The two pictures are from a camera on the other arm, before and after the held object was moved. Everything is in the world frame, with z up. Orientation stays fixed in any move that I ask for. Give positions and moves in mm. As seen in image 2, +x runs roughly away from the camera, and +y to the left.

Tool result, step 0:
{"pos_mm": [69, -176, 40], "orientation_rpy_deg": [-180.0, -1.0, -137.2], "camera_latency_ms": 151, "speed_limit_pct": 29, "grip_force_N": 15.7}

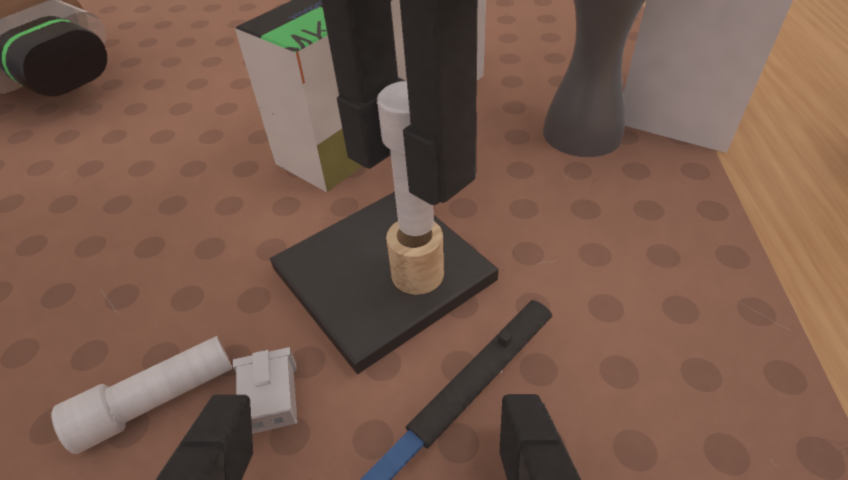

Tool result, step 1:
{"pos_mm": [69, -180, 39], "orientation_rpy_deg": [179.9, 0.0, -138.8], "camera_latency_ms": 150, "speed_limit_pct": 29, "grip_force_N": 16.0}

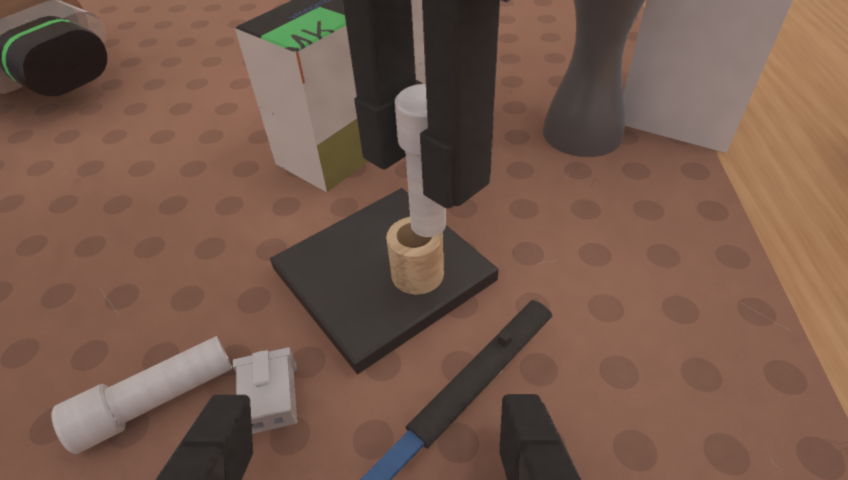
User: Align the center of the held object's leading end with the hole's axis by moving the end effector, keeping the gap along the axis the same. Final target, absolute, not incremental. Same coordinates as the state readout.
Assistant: [67, -176, 39]
